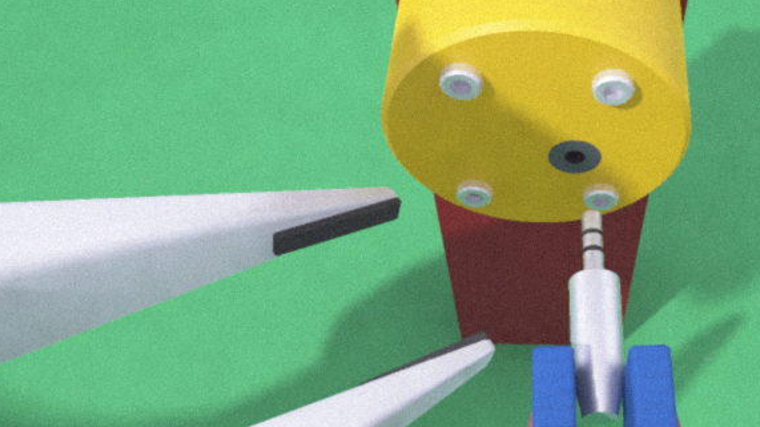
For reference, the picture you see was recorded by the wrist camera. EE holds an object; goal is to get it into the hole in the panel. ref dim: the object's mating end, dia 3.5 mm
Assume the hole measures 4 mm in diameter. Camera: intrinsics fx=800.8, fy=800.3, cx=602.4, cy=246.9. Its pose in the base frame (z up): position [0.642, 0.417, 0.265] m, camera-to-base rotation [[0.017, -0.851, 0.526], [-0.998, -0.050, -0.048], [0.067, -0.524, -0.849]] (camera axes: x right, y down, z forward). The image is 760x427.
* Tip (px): [591, 213]
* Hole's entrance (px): [574, 157]
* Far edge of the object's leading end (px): [591, 217]
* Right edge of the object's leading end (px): [598, 213]
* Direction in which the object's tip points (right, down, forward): [-0.04, -0.85, 0.53]
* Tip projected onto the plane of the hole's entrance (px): [590, 162]
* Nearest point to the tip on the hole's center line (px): [574, 208]

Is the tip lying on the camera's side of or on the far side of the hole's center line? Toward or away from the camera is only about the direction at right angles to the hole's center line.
Far side

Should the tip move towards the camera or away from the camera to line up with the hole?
Towards

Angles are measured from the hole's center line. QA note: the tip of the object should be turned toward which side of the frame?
Right

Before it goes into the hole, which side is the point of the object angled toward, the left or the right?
It's angled toward the left.

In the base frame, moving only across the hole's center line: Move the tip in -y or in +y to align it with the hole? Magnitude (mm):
3.1 mm +y

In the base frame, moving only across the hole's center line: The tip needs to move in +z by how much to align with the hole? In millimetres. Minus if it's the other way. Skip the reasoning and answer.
1.3

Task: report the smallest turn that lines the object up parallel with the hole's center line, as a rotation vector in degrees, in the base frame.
[0, 0, -2]
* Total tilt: 2°
